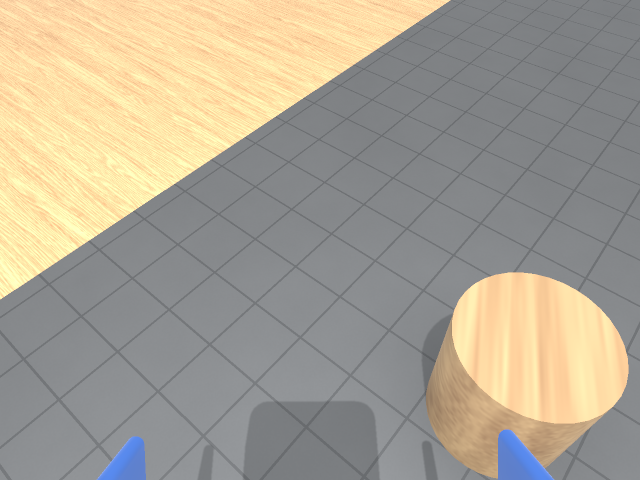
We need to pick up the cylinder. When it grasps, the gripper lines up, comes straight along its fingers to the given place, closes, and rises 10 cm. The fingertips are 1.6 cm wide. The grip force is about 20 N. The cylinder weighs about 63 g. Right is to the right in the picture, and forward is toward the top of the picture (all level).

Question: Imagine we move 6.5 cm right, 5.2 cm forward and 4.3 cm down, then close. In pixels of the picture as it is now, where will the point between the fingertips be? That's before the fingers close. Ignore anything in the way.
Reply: (517, 344)

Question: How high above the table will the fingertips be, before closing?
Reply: 3.7 cm

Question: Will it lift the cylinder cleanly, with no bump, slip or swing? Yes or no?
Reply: Yes

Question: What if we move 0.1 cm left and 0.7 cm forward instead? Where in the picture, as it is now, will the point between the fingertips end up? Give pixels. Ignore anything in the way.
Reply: (318, 438)
